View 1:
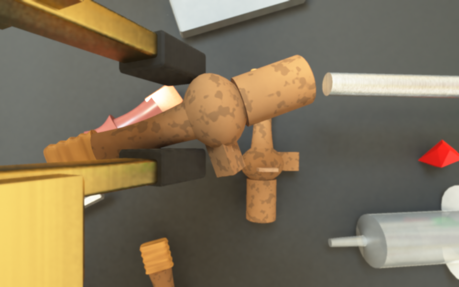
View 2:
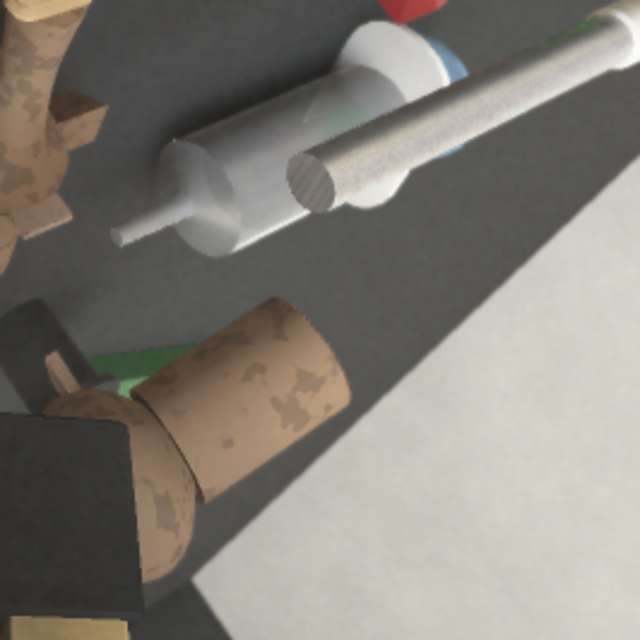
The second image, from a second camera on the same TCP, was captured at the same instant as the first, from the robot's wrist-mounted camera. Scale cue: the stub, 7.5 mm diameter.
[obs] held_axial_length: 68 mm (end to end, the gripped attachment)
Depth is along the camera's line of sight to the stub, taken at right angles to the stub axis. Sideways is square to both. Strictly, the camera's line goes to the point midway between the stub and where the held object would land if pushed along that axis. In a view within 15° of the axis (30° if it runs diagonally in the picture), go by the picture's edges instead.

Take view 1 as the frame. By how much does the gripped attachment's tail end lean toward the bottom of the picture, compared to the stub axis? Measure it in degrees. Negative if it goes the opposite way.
+20
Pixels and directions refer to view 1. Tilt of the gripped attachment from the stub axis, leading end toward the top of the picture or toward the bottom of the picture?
Up
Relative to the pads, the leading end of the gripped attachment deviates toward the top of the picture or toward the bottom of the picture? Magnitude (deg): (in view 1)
20° up
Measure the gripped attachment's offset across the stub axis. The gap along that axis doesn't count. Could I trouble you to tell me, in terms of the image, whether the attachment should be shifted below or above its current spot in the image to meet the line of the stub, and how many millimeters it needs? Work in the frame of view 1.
Below, 1.2 mm
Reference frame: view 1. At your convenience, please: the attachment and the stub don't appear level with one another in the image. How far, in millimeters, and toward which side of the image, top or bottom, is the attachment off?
Toward the top, 1.2 mm
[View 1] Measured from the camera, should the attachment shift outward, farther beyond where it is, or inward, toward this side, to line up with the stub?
Outward
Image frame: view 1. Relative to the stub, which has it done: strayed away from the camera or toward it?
toward
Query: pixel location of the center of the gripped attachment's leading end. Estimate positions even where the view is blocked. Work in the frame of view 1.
(303, 79)
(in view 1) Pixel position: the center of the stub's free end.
(327, 84)
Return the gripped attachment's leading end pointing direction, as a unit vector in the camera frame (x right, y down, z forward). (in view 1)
[0.94, -0.35, 0.07]
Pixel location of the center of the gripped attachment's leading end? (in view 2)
(309, 349)
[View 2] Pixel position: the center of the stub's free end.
(310, 183)
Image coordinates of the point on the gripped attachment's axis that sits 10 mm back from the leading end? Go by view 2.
(232, 401)
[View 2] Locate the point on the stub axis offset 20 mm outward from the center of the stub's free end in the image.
(182, 244)
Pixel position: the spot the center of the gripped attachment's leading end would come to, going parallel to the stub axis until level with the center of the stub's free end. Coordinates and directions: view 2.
(395, 299)
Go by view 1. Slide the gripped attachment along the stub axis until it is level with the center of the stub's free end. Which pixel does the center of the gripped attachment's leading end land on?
(353, 80)
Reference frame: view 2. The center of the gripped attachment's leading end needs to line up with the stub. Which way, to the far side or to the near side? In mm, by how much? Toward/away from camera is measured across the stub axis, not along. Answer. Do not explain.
2.4 mm to the far side
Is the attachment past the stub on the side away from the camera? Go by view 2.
No
